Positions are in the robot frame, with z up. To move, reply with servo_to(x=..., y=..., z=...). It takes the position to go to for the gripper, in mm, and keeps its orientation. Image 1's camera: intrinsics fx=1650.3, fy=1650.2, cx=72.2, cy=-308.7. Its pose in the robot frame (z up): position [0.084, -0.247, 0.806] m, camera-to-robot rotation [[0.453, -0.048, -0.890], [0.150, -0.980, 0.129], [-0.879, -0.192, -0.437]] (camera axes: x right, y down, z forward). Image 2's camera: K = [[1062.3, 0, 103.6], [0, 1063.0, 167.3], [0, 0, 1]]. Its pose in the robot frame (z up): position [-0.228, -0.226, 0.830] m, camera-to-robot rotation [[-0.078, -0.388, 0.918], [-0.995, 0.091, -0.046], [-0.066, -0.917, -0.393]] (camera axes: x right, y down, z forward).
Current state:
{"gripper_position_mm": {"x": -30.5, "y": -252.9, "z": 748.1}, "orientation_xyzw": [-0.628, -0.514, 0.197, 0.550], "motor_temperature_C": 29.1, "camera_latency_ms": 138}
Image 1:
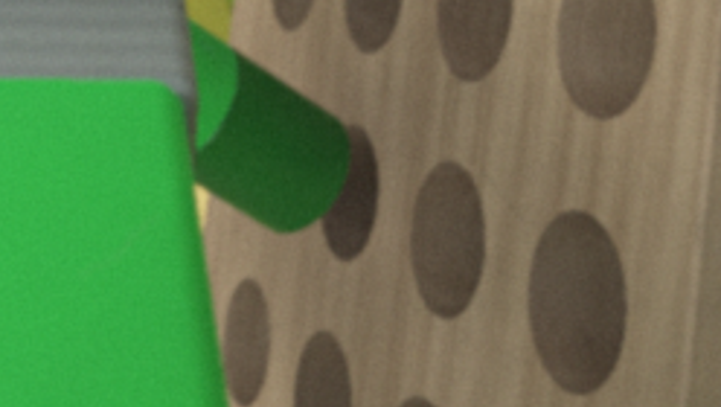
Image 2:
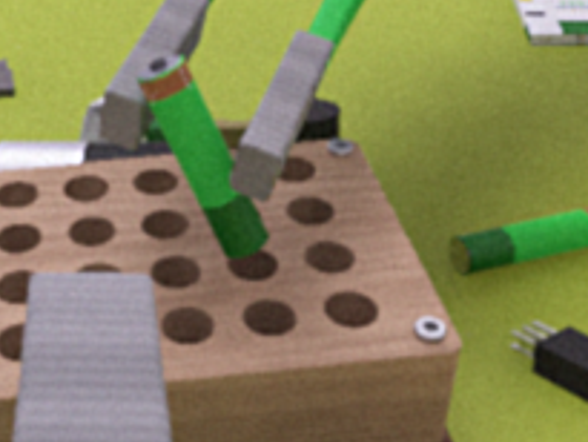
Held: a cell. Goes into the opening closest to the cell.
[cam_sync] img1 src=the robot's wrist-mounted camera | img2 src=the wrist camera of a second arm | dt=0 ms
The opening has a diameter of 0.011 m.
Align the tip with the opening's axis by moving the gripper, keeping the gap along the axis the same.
servo_to(x=-31.5, y=-254.1, z=747.9)
